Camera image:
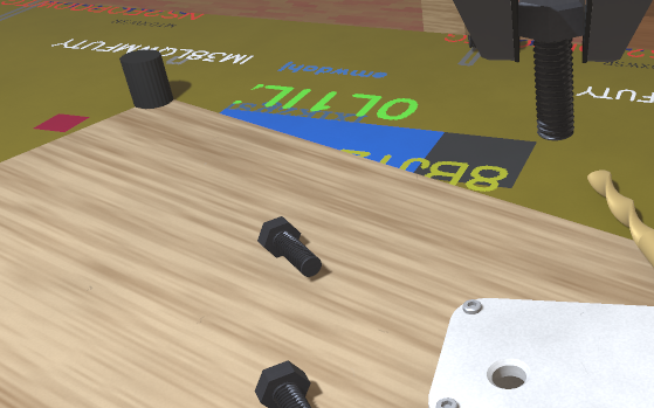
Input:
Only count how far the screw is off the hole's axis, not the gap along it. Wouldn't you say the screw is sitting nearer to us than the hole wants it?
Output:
Yes
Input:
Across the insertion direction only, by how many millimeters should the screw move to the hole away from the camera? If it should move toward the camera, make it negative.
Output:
+1.2 mm
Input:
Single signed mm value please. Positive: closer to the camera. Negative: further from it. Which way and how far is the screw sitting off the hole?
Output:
1.2
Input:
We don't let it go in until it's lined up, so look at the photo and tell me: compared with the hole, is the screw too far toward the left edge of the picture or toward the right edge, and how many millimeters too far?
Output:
Toward the right edge, 11.6 mm
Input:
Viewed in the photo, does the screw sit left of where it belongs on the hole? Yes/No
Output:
No
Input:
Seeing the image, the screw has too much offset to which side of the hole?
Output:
The right
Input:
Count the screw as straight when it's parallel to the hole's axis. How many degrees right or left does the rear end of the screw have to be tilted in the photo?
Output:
2° right.
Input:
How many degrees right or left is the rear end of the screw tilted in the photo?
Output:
2° left.
